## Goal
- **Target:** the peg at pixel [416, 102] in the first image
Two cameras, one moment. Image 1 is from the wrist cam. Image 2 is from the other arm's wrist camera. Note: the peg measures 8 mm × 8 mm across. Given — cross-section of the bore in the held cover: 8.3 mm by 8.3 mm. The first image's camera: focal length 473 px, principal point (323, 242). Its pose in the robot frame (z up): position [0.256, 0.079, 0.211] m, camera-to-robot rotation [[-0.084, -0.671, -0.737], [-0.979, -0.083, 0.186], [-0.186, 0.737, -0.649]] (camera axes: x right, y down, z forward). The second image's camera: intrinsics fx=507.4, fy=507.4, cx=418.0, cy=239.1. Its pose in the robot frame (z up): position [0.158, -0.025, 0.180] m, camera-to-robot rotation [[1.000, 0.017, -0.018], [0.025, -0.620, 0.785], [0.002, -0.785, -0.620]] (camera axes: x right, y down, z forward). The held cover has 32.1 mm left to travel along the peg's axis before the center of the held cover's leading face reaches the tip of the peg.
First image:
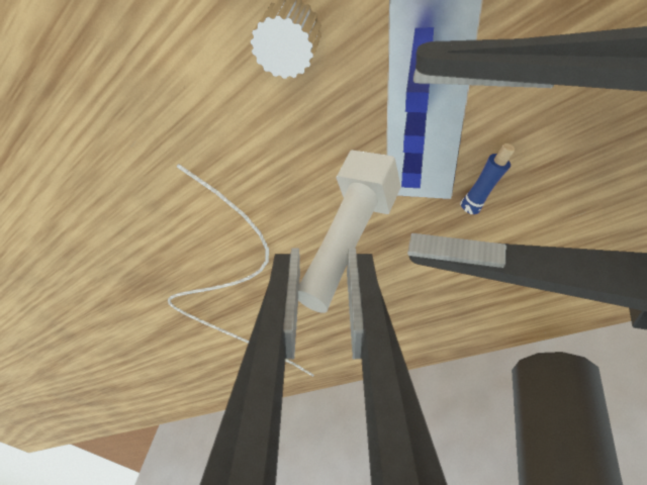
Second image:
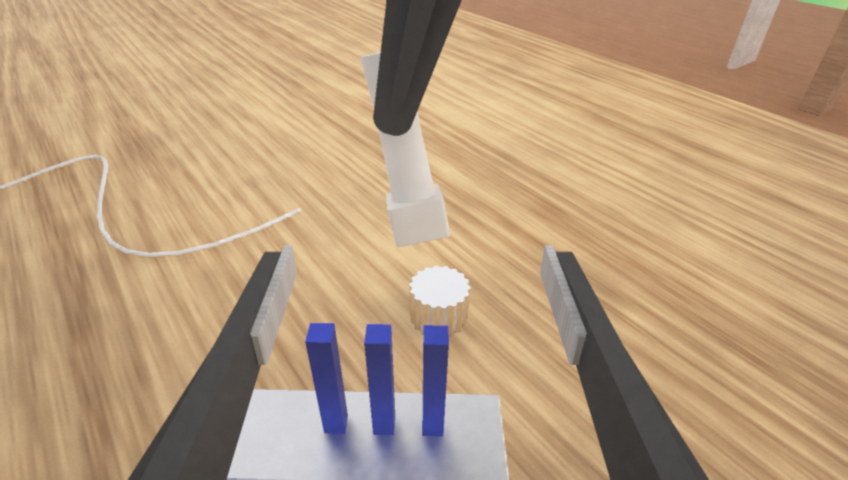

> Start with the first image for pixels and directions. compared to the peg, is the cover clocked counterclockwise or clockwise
counterclockwise
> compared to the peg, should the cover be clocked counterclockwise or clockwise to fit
clockwise
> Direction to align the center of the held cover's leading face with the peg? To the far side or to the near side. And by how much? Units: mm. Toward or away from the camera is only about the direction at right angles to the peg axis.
6.1 mm to the near side
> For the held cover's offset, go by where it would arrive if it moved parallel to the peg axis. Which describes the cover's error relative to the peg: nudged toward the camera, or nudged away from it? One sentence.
It's nudged away from the camera.
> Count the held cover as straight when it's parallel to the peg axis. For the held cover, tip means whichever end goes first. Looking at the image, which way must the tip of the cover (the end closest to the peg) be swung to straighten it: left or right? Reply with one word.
left
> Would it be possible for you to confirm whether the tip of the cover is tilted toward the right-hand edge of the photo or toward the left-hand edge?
It is tilted toward the right-hand edge.
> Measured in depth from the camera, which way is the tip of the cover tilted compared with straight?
Toward the camera
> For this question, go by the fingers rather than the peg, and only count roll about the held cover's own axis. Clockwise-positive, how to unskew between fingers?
+17°
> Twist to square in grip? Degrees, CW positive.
+17°
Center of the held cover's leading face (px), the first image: (376, 168)
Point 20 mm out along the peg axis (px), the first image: (413, 135)
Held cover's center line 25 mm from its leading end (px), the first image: (346, 229)
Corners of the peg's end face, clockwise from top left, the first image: (406, 92), (428, 92), (427, 112), (405, 111)
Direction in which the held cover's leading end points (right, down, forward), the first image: [0.41, -0.81, 0.42]
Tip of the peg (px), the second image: (436, 334)
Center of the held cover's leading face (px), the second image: (421, 232)
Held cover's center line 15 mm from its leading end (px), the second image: (411, 184)
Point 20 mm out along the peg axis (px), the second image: (437, 288)
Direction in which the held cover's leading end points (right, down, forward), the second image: [0.19, 0.90, 0.38]
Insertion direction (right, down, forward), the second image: [0.00, 0.78, 0.62]
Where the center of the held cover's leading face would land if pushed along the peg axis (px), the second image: (420, 309)
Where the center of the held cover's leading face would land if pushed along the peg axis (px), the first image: (386, 114)
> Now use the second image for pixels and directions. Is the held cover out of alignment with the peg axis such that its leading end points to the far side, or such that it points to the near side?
Near side
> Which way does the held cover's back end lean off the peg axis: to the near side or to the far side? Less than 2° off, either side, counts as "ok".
Far side
